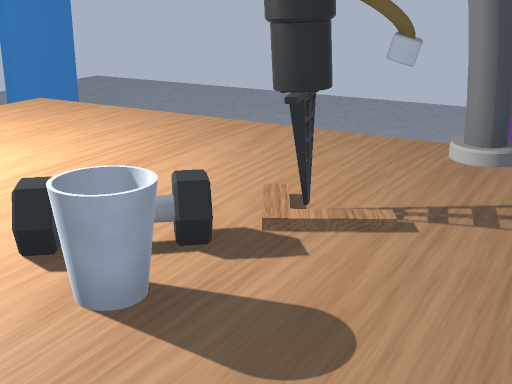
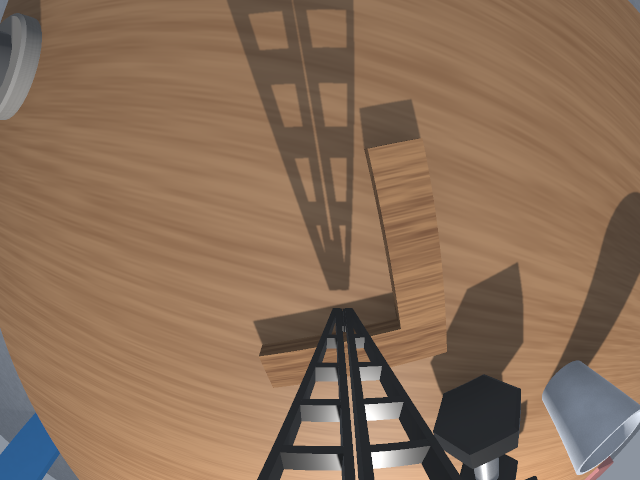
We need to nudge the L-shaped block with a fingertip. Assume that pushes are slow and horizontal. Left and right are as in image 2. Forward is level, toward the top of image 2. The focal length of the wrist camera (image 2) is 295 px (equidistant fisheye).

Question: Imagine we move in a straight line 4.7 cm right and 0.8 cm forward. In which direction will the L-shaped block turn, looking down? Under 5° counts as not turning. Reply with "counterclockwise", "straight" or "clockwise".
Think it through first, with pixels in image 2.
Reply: The push goes from [342, 311] to [427, 296].
In image 2, it goes mostly right.
The center of mass is at [379, 303].
The push's line passes through the center of mass.
Pushing right, through the center of mass, slides it with almost no turn.
Answer: straight

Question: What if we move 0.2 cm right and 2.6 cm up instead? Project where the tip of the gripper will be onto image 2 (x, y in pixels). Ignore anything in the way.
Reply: [348, 339]
